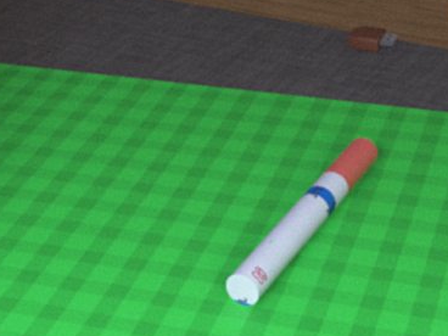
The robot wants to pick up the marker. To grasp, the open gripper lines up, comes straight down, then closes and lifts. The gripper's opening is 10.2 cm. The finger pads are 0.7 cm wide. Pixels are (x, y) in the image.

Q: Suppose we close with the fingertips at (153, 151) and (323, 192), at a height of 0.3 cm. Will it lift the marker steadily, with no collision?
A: No.
